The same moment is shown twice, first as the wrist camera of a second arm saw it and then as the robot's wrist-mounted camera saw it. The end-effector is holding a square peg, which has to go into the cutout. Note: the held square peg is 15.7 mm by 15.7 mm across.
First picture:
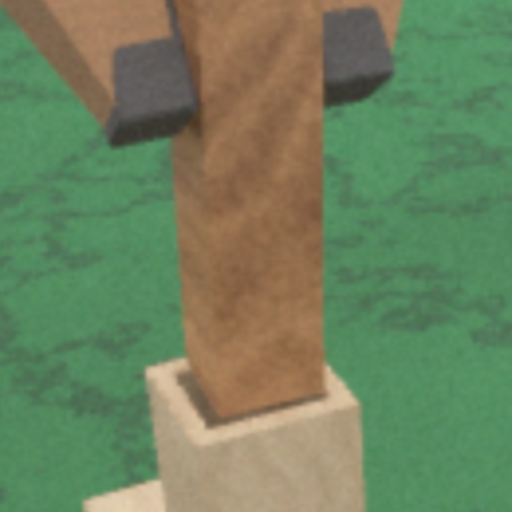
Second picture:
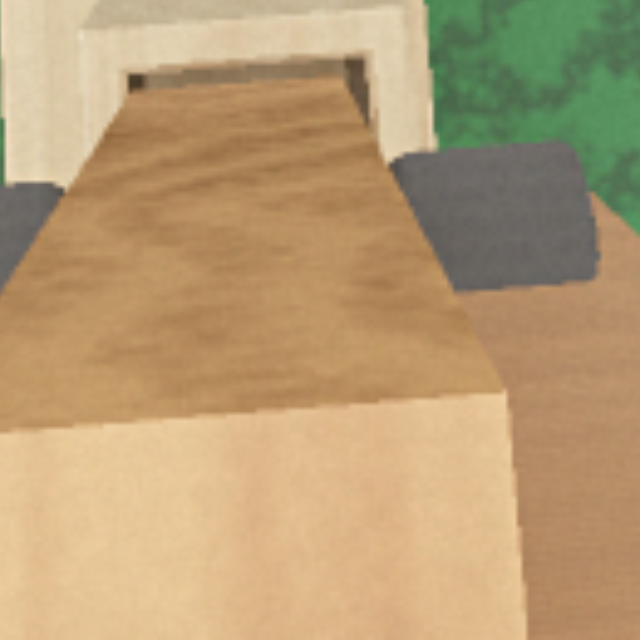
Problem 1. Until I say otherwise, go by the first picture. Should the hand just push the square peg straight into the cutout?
Not yet. Swing the square peg's rear end 3° farther from the camera, pivoting on its leading end. Shift the square peg 0.9 mm left. Then guide it straight in.

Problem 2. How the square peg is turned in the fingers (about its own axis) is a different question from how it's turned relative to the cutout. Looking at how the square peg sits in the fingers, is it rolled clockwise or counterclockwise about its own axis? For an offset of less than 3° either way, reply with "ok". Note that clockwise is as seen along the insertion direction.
ok
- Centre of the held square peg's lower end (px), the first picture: [254, 377]
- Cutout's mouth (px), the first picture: [248, 383]
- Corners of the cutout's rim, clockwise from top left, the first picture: [172, 371], [284, 343], [328, 396], [209, 427]
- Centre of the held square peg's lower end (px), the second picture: [242, 195]
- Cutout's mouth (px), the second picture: [255, 191]
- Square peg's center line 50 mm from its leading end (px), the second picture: [238, 347]
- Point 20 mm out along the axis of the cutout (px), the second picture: [261, 256]
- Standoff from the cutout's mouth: 0.7 mm
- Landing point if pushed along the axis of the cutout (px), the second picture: [242, 193]
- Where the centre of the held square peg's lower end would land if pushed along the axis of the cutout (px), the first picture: [254, 381]

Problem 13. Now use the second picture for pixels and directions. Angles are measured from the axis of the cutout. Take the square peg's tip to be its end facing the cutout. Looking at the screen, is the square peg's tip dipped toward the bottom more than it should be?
Yes

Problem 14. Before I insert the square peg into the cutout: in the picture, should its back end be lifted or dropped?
Dropped
